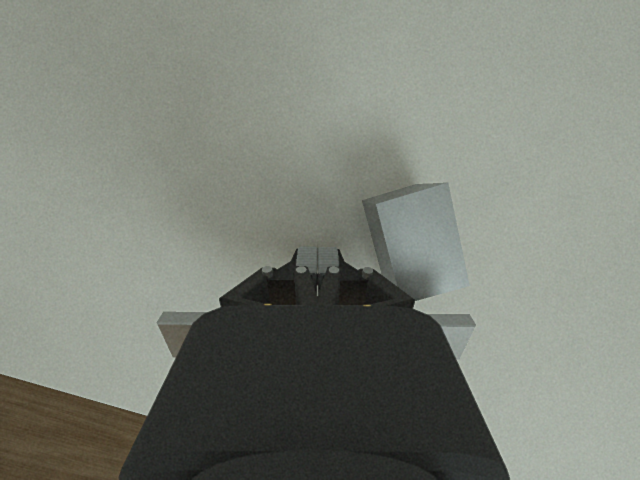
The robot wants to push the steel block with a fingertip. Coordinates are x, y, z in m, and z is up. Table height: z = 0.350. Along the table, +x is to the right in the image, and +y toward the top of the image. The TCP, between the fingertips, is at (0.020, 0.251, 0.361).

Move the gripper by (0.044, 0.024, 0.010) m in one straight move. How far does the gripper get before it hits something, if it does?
About 0.004 m
